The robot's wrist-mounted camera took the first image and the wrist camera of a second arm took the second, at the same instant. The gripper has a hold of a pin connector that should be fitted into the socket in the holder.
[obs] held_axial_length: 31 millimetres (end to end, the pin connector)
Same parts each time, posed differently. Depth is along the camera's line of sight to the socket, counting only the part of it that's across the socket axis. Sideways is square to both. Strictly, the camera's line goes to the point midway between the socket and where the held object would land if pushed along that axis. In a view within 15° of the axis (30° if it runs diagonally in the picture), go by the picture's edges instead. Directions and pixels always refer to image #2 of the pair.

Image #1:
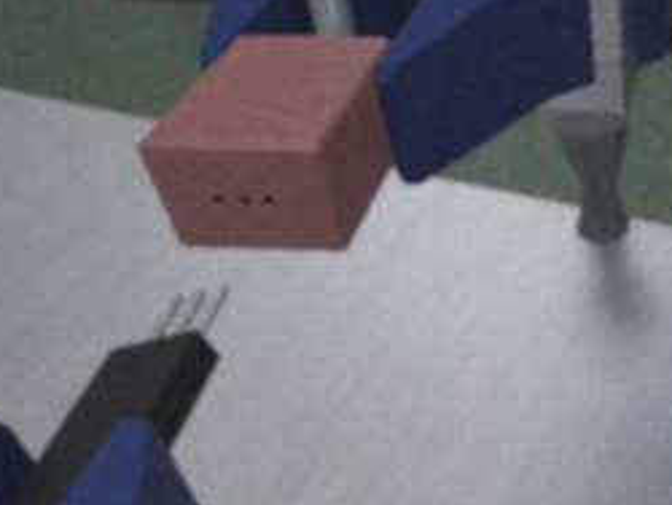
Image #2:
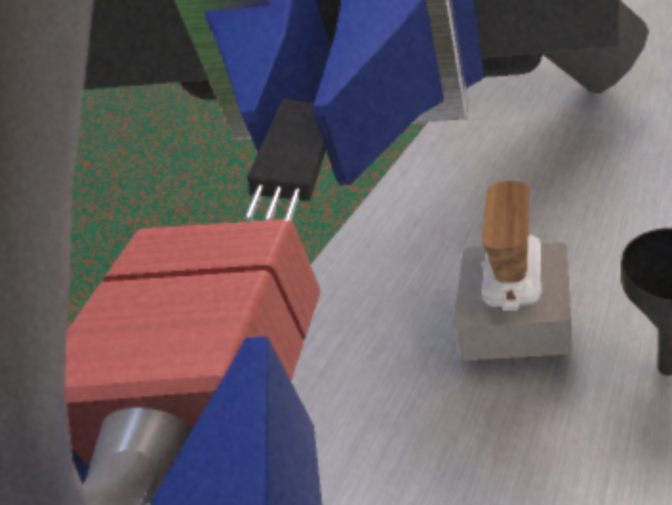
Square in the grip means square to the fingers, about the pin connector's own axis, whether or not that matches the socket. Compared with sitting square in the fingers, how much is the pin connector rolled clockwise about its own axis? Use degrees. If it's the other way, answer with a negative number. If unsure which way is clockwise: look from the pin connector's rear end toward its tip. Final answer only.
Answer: -16
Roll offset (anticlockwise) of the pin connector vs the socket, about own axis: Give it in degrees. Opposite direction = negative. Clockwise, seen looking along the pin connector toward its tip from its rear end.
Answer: 16
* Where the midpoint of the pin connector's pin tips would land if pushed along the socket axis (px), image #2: [241, 275]
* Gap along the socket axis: 11.0 mm

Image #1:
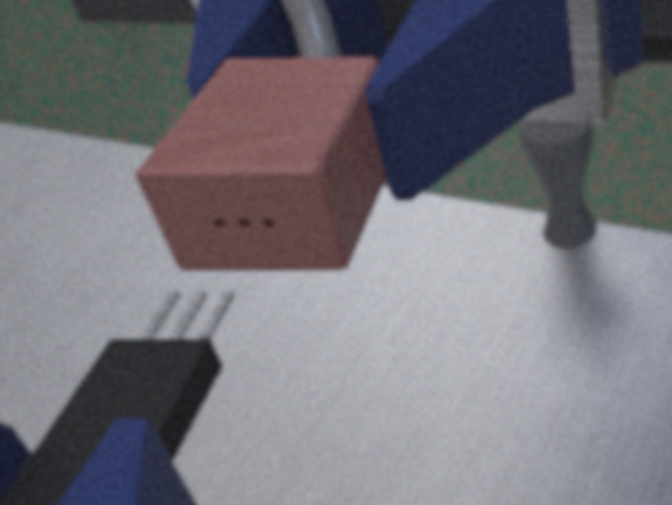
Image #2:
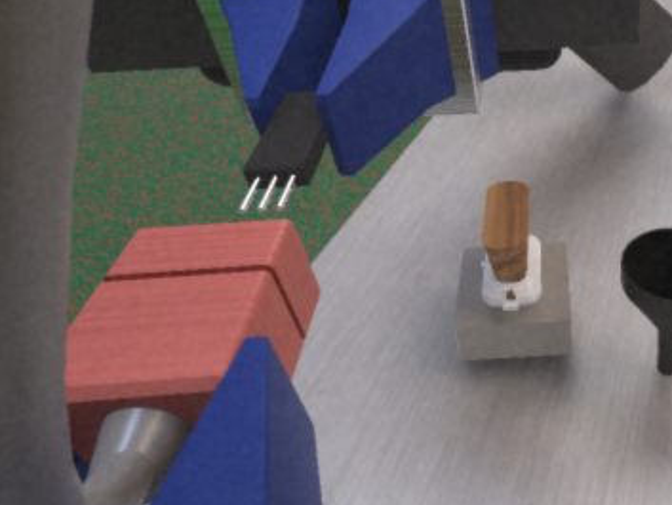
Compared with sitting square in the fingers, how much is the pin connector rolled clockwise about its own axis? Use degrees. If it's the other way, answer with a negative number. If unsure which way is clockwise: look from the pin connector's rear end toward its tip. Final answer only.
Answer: 0
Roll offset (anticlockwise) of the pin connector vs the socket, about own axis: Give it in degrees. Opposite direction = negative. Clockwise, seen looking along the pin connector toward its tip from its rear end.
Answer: 0
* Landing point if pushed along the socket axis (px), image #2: [234, 261]
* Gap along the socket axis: 10.4 mm

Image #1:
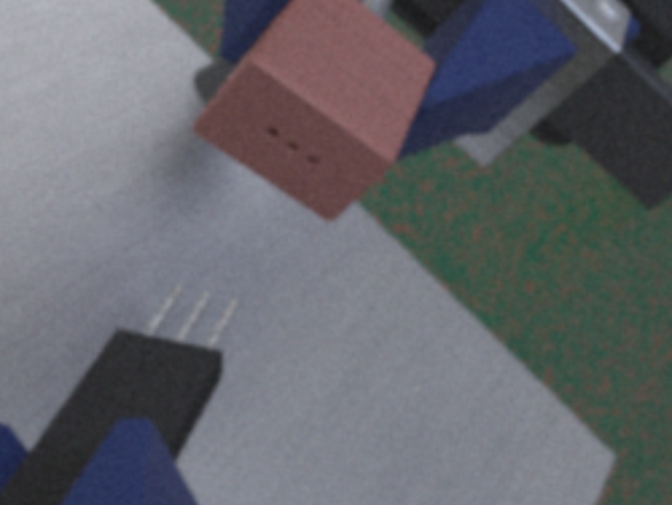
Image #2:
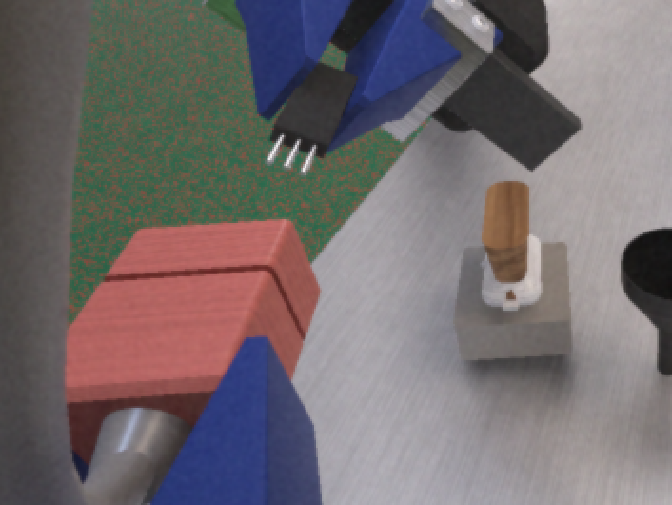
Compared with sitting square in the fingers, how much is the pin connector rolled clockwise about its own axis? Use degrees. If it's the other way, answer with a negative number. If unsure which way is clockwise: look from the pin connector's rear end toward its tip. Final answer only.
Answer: 18
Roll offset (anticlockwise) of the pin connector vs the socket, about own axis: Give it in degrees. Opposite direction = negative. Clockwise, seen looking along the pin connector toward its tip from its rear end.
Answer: 29
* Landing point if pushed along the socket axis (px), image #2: [235, 271]
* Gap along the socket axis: 22.7 mm

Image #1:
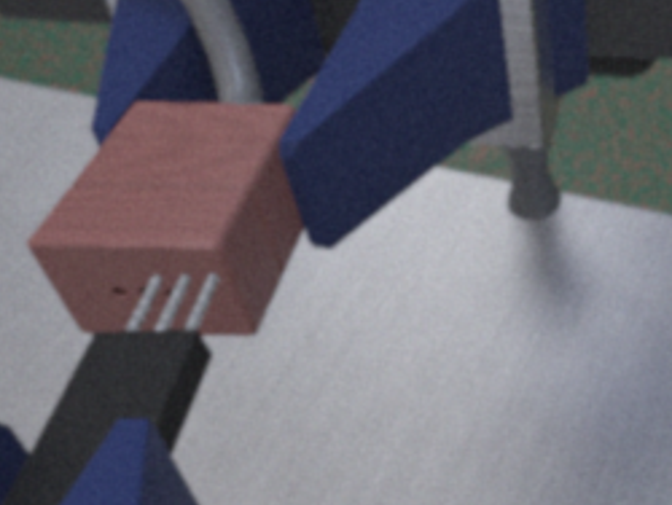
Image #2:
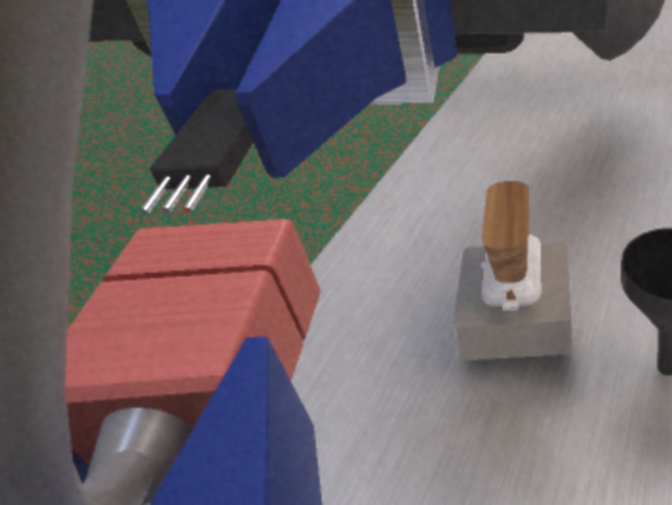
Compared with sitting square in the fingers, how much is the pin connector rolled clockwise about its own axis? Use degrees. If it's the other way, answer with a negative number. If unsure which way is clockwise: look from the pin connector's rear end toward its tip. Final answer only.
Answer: 0
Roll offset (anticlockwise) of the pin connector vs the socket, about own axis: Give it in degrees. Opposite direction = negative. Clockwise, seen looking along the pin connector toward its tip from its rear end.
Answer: 2
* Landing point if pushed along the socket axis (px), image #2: [152, 230]
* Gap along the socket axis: 3.7 mm
